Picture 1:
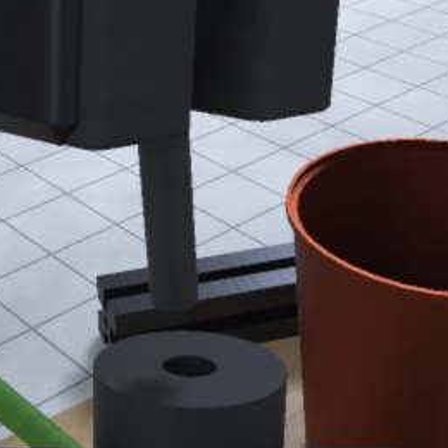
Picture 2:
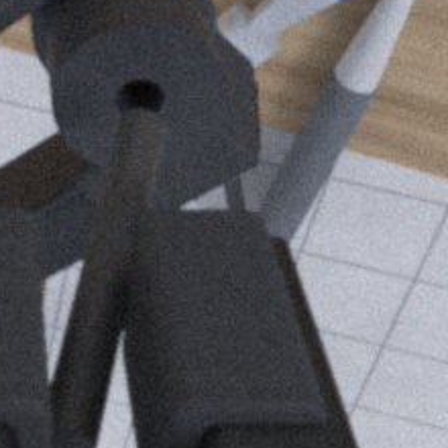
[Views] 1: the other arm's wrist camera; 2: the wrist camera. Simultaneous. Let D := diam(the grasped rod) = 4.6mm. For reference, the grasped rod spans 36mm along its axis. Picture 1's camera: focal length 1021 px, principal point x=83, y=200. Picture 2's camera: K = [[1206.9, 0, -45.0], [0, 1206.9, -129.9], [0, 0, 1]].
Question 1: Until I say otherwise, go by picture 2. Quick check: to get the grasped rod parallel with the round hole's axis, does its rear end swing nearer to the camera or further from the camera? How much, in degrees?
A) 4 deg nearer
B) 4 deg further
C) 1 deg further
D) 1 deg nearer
A
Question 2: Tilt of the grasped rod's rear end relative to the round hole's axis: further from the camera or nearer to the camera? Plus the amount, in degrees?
Further, 4 deg
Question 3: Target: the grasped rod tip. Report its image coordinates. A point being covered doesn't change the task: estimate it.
x=142, y=126
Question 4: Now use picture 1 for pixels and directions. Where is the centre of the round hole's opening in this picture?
x=189, y=365
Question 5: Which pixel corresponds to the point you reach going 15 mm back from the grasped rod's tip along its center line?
x=164, y=159
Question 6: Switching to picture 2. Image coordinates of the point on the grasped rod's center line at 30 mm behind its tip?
x=81, y=382
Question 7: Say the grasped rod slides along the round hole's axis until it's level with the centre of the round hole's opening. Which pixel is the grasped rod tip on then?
x=134, y=88
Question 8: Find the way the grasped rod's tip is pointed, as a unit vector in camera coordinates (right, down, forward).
[0.29, -0.50, 0.81]
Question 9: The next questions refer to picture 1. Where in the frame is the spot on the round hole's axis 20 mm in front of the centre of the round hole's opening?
x=194, y=162
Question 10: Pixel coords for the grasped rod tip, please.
x=174, y=297
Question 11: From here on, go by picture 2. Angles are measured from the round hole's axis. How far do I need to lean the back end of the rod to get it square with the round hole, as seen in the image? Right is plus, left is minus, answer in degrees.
17°
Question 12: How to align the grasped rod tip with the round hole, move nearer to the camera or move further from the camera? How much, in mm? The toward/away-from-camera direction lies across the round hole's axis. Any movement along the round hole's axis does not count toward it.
Further, 1.7 mm
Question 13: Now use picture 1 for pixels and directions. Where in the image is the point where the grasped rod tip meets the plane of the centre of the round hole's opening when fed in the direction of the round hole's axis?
x=172, y=363
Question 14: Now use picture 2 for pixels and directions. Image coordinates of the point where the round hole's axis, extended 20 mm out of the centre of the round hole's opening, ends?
x=167, y=228
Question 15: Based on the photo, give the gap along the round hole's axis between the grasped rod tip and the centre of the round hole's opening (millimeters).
6.7 mm
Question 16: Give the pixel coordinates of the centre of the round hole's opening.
x=139, y=100
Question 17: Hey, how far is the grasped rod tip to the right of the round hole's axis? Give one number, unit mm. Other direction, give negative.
-0.3
